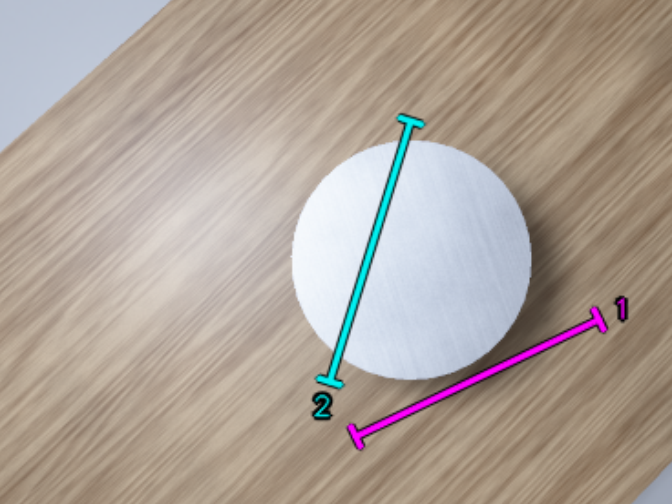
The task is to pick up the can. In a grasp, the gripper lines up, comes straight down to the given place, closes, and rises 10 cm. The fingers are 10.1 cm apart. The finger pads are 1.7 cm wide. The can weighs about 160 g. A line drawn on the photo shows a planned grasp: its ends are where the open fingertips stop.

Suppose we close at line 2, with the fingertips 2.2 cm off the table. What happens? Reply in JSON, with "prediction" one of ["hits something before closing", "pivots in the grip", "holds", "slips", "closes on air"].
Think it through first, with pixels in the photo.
Open fingertips: [329, 381] and [410, 121]
Way in: clear.
The fingers overlap it by 1.3 cm from their tips.
Width at the pads: 8.3 cm
Once gripped, the pads press on it about 10° from head-on.
Weight: about 160 g
Center of mass: [412, 261], 1.6 cm horizontally from the middle of where it's gripped
The pads can hold that.
Answer: {"prediction": "holds"}
